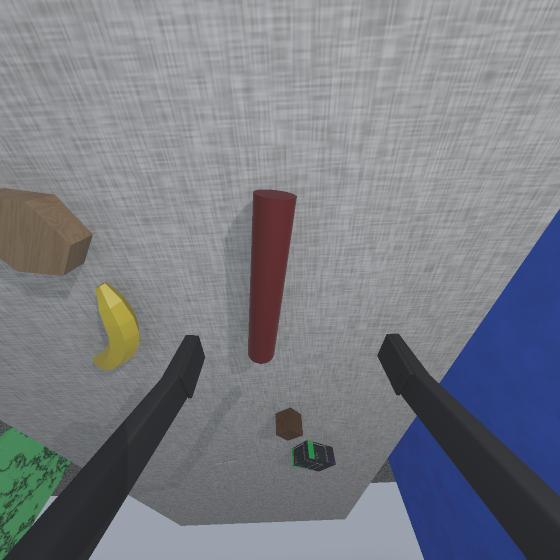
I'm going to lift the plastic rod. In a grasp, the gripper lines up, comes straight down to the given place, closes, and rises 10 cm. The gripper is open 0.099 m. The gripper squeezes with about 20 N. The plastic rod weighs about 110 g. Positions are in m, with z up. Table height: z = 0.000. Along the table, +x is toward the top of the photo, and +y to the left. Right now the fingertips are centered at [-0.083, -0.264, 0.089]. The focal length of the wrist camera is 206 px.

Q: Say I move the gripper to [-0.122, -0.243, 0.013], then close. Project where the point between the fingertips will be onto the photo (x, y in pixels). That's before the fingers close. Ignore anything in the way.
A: [263, 308]

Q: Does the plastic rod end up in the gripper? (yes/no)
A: yes

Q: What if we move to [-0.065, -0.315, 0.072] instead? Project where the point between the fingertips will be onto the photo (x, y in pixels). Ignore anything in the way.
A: [377, 299]

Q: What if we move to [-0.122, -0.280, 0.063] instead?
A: [309, 351]

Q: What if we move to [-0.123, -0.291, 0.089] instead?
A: [331, 385]

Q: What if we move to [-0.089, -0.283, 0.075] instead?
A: [320, 333]
